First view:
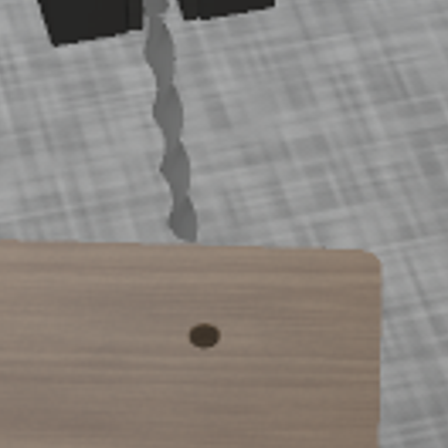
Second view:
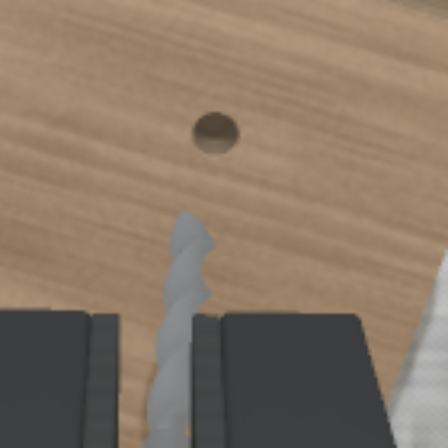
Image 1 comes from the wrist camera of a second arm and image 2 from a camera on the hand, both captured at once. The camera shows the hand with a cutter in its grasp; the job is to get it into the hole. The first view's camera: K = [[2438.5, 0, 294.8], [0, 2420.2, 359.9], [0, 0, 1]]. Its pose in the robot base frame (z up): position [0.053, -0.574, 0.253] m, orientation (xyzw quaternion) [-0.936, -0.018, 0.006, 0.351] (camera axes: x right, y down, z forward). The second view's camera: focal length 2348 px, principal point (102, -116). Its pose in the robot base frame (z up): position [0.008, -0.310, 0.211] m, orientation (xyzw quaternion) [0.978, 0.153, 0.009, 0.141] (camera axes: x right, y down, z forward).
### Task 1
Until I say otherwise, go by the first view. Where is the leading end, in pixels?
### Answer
(184, 235)

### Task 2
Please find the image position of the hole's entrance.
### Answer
(204, 335)

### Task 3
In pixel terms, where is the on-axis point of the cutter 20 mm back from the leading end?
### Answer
(166, 107)

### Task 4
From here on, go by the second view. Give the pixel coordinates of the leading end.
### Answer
(195, 230)

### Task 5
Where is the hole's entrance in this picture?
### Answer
(215, 135)

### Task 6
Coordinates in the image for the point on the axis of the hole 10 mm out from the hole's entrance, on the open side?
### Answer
(218, 184)

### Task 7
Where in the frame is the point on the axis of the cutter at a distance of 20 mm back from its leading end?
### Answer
(181, 348)

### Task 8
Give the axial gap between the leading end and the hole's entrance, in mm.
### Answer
18

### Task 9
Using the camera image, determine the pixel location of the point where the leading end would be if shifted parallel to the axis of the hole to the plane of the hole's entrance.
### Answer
(192, 136)

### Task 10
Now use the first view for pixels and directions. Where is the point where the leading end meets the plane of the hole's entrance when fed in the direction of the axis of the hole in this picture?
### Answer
(189, 339)

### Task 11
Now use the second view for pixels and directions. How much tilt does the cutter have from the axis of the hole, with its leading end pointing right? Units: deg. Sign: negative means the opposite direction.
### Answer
+3

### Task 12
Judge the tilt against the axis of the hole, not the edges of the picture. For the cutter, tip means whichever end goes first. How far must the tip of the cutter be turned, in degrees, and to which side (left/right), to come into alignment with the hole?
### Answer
3 degrees, left

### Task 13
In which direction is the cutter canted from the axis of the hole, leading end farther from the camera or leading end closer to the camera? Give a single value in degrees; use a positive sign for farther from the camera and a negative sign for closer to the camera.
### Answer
+2

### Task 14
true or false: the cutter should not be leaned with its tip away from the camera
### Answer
true

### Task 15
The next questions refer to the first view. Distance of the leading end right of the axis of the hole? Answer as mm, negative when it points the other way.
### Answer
-2

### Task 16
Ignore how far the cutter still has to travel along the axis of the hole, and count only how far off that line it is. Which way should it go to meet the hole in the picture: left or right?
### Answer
Right

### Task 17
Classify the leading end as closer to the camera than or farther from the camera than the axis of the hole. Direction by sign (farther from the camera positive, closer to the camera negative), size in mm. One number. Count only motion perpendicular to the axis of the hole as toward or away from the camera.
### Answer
0
